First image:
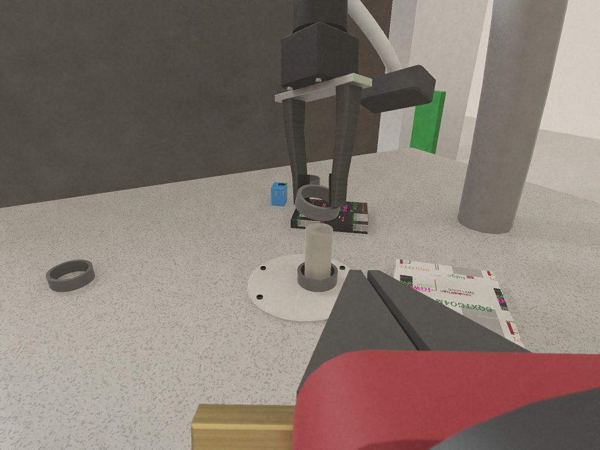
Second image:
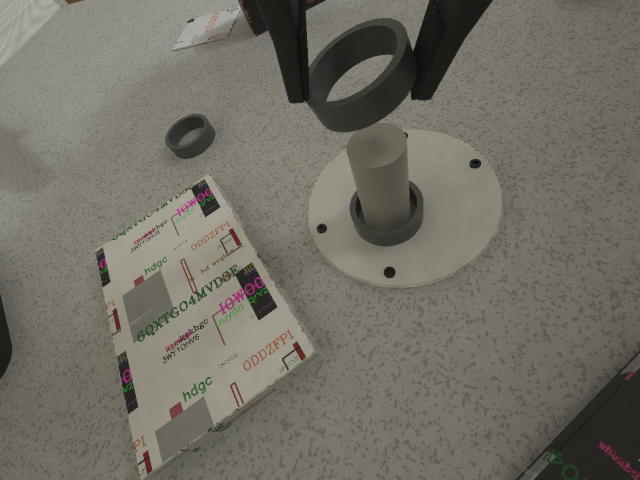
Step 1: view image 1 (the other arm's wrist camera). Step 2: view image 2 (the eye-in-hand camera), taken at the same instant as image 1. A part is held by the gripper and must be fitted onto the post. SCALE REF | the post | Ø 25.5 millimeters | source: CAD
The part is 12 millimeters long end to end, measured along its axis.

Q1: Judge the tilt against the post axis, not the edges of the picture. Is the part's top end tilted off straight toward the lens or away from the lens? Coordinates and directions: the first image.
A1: Toward the lens, 9.5 degrees.
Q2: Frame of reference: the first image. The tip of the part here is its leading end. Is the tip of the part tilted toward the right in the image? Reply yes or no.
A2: no
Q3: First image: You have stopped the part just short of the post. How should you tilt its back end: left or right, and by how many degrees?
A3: Left, 11.5°
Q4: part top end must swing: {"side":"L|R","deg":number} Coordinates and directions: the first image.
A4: {"side":"L","deg":11.5}
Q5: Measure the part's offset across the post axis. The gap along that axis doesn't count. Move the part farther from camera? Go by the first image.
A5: Yes
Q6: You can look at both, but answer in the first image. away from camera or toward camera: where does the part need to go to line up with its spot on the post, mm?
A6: away from camera, 5 mm
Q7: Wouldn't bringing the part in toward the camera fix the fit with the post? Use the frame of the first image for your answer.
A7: No
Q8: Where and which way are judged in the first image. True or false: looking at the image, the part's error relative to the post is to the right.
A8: False
